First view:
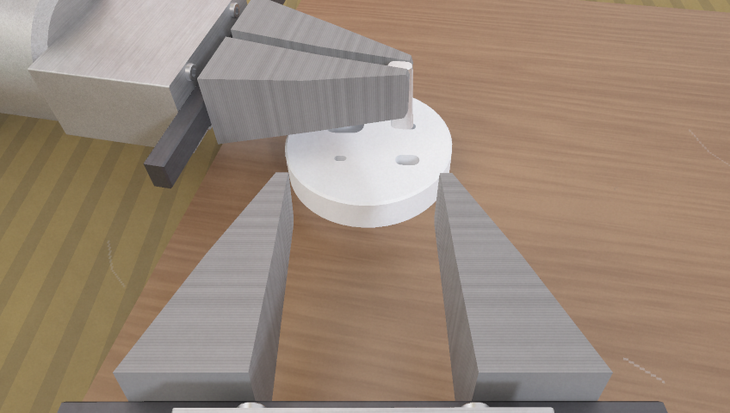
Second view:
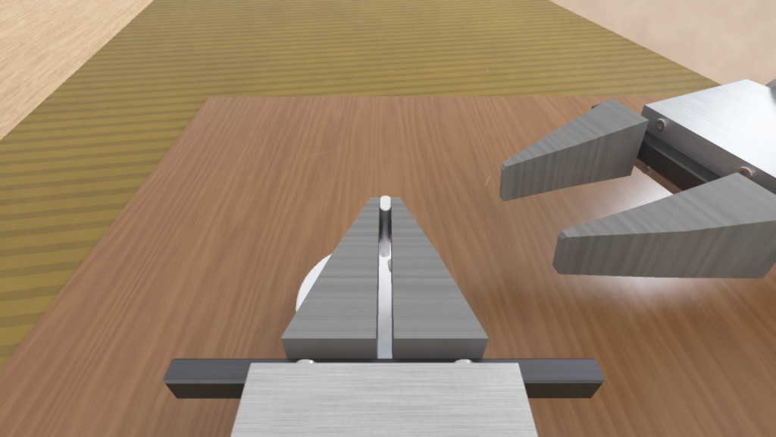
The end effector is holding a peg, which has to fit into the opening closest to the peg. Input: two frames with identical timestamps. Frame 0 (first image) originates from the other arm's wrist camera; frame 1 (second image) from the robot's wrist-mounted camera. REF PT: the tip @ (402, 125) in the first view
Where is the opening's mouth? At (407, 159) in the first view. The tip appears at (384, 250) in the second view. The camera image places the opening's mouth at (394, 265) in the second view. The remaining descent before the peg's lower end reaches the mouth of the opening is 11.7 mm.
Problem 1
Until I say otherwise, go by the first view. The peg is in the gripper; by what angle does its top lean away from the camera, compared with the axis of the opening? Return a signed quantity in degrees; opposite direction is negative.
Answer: 0
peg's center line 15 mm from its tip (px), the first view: (400, 89)
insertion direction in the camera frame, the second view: [-0.01, 0.75, 0.66]
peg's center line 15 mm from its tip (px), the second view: (385, 221)
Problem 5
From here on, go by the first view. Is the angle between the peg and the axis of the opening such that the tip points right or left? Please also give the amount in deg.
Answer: right, 3 degrees
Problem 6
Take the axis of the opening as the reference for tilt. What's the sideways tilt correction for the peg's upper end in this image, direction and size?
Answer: Right, 3°
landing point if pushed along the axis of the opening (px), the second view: (384, 270)
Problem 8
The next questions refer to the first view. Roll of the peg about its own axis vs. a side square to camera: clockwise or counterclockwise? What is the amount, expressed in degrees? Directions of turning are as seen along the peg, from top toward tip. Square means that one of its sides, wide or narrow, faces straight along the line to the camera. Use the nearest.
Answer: clockwise, 12 degrees
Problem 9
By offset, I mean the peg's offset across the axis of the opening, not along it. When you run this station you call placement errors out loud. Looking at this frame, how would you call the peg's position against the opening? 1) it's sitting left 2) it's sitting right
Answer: 1
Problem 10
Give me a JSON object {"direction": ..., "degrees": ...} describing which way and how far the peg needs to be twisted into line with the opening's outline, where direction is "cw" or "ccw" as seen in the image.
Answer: {"direction": "ccw", "degrees": 9}
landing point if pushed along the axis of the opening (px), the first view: (401, 151)
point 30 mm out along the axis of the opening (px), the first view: (410, 88)
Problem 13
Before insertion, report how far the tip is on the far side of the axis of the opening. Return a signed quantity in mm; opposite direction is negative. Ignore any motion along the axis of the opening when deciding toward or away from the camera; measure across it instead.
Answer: 4.2
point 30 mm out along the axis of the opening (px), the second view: (395, 208)
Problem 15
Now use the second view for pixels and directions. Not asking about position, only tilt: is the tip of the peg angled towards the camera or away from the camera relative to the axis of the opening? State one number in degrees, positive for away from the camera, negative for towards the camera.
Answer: 2
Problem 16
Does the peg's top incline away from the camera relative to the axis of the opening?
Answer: no
